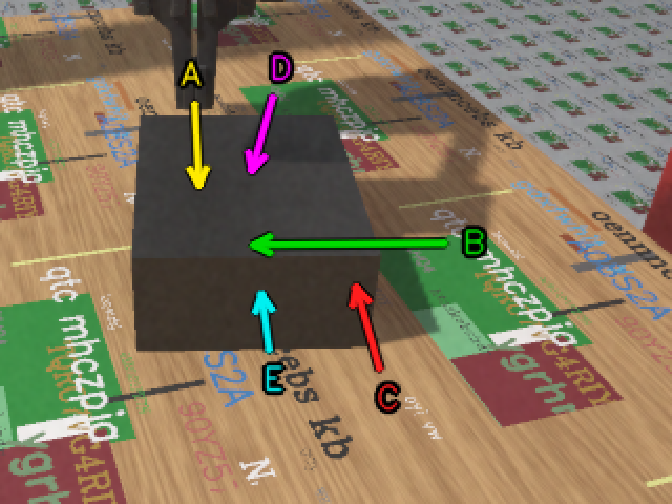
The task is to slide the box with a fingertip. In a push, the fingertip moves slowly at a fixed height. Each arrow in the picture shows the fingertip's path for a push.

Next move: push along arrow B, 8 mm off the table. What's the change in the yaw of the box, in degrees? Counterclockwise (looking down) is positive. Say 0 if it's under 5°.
0

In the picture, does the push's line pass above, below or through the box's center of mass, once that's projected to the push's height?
Through it

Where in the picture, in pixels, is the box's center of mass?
(244, 222)

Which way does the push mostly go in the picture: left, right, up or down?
left
